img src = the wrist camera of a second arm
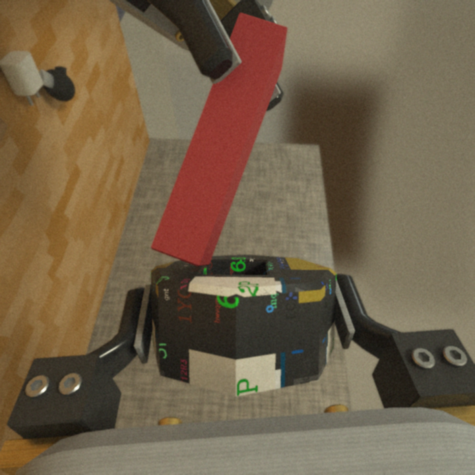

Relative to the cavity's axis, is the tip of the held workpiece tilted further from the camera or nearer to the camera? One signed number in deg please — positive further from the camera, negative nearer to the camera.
-6
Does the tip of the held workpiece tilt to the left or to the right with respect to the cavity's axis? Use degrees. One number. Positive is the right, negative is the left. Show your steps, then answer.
Tip at [182, 258]
50 mm back along its center line: [237, 111]
If it were straight, that would be at [179, 93]
The difference has a component of 57.3 px to the right
At about 3.24 px/mm, that's 57.3 / 3.24 = 17.7 mm
Its tail end leans asin(17.7 / 50) = 21° that way, so its tip points to the left
=> -21
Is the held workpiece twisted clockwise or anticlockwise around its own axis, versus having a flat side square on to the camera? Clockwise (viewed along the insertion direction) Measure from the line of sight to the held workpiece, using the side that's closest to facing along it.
clockwise
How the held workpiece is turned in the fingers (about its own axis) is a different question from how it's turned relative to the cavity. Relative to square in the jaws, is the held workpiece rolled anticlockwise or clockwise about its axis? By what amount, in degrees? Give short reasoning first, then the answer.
Across its tip, its midline runs from [161, 250] to [202, 265]
Square in the fingers, that would run from [166, 251] to [199, 265]
So it's rolled about 24° anticlockwise
=> anticlockwise, 24 deg
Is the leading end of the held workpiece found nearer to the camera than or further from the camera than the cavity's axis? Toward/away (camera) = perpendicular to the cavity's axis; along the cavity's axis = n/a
nearer
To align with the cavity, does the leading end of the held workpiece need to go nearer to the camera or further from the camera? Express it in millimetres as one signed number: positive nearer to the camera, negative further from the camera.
-6.7
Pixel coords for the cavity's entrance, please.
[235, 266]
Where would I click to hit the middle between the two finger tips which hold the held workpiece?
[250, 89]
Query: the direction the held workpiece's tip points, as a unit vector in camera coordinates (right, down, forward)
[-0.35, 0.94, -0.04]
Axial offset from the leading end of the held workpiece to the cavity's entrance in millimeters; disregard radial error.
4.0 mm
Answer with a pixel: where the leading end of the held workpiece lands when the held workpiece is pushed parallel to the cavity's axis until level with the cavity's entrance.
[182, 270]
